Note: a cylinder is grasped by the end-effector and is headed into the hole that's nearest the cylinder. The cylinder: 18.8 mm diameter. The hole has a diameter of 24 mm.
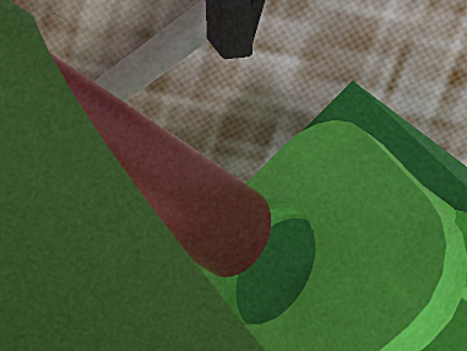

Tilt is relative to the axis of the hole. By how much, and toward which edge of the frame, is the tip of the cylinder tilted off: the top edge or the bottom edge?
1.9° toward the top edge
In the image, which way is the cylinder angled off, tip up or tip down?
Tip up
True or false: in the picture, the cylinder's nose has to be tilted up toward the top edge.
False
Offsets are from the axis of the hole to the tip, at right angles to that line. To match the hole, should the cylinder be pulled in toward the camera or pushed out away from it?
Pulled in
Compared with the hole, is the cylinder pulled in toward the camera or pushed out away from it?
Pushed out
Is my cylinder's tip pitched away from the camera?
Yes.
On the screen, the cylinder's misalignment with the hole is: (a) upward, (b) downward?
(a) upward
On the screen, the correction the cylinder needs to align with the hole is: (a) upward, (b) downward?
(b) downward
